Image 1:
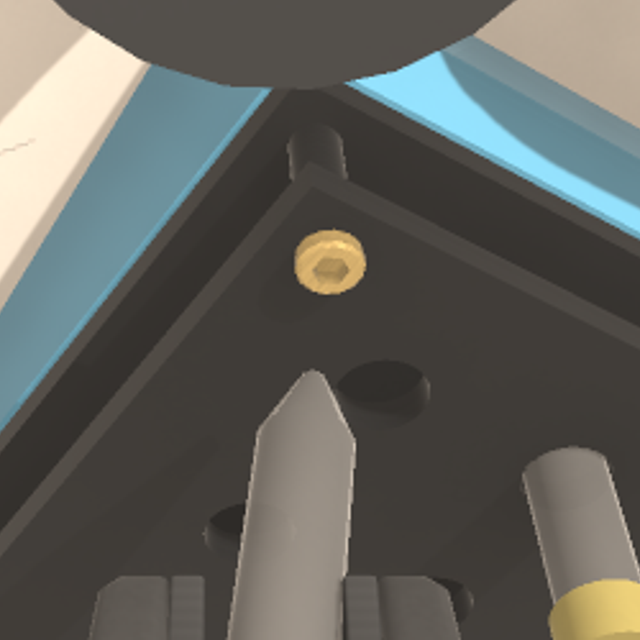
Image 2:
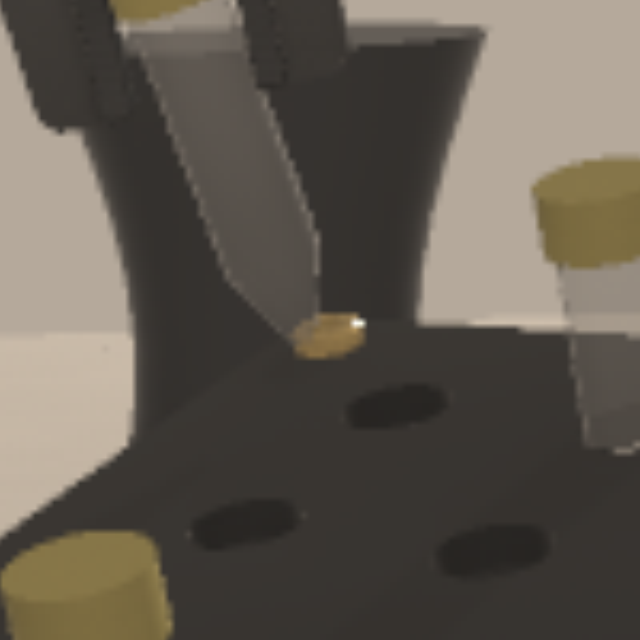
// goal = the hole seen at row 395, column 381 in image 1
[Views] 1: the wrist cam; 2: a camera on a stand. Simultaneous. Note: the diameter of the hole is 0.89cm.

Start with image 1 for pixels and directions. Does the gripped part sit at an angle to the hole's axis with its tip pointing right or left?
Right

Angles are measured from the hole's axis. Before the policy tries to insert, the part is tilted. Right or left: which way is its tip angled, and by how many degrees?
Right, 9 degrees

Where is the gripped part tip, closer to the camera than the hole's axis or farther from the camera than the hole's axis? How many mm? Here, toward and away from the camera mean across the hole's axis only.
Closer, 7.7 mm

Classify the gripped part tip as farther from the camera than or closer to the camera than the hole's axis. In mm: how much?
Closer, 7.7 mm

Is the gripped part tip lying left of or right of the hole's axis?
Left

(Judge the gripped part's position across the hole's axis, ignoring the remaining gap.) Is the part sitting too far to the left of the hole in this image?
Yes

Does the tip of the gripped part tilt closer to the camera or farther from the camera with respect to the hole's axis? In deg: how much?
Farther, 1 degree

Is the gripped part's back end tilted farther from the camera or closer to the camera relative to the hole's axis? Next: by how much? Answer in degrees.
Closer, 1 degree
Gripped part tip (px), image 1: [313, 378]
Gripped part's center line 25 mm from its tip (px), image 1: [284, 633]
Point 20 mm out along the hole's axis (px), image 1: [410, 583]
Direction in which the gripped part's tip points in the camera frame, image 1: [0.12, -0.53, 0.84]
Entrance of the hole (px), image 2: [396, 407]
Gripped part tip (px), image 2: [302, 339]
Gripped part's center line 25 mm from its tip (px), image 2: [197, 59]
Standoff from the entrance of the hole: 4.4 mm
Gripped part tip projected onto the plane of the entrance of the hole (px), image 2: [312, 389]
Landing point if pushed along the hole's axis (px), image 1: [309, 341]

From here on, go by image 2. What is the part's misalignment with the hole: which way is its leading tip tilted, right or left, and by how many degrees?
Right, 9 degrees

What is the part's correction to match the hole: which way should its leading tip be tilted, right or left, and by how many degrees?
Left, 9 degrees
